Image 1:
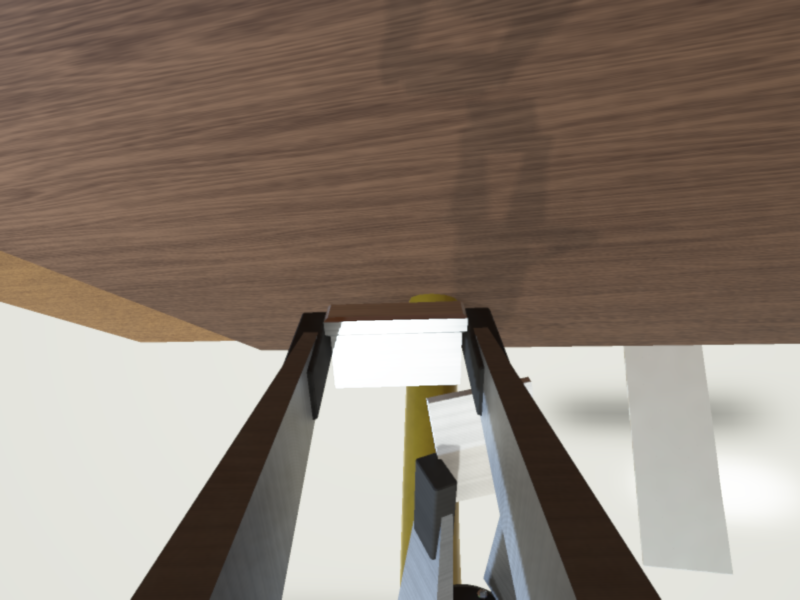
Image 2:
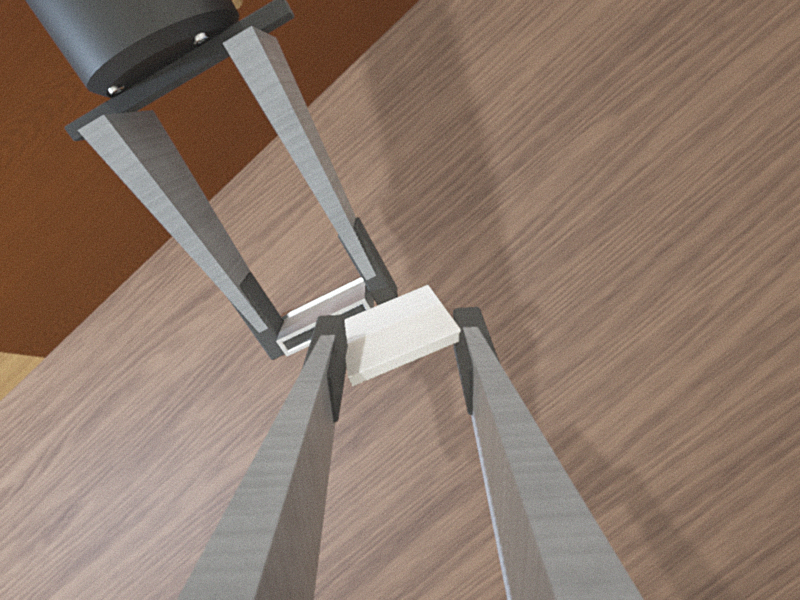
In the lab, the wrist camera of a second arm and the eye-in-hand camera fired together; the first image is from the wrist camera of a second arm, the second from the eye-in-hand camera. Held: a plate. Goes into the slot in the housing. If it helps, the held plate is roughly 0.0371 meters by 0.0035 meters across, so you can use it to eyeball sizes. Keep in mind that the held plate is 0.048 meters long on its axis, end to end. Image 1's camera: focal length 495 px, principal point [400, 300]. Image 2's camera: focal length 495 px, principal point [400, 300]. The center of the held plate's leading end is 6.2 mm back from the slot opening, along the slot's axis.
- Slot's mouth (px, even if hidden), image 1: [397, 378]
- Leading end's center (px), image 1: [478, 389]
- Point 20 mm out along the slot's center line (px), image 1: [399, 424]
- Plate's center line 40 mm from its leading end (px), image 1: [490, 475]
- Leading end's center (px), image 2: [386, 307]
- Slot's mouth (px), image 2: [324, 328]
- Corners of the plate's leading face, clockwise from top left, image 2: [341, 321], [427, 285], [430, 292], [344, 328]
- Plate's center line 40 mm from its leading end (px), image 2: [402, 347]
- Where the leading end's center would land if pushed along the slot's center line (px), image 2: [385, 300]
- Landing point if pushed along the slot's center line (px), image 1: [479, 375]

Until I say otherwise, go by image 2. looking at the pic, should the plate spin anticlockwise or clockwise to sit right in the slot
anticlockwise

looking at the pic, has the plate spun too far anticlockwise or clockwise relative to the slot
clockwise

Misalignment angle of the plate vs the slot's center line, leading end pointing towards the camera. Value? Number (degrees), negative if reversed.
-6

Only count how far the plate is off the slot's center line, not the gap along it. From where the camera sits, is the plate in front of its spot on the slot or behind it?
in front

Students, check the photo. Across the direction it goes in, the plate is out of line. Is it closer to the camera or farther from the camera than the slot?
Closer

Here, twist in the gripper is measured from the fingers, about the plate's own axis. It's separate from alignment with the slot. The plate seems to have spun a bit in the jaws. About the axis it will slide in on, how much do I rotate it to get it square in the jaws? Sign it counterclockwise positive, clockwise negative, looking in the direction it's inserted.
-18°

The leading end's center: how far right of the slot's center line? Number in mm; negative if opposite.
23.9

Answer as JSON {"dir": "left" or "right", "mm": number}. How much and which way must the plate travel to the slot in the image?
{"dir": "left", "mm": 23.9}

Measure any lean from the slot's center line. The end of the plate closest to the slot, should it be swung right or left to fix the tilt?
It should be swung right.

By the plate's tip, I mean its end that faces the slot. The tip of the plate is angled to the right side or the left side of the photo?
It is angled to the left side.

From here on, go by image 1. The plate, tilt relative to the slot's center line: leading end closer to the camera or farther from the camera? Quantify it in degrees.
Farther, 1 degree
